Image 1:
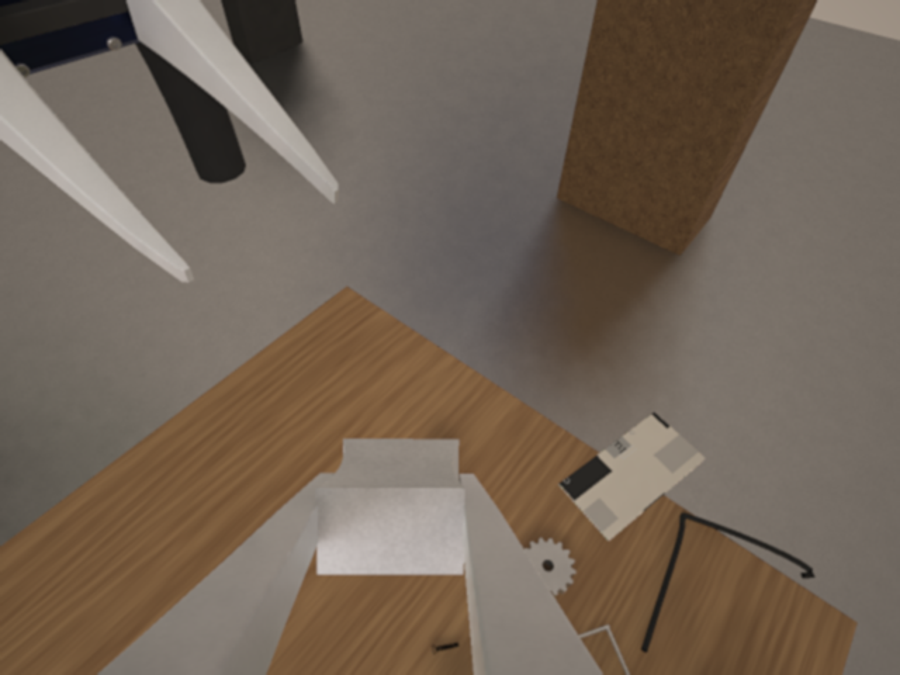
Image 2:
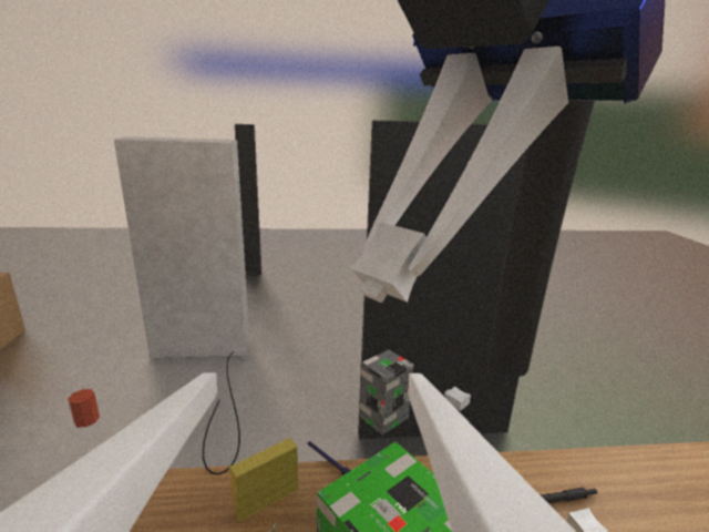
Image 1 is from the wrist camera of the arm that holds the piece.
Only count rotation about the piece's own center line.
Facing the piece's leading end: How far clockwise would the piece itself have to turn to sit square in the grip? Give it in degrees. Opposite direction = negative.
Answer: 0
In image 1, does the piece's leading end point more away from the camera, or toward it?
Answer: away
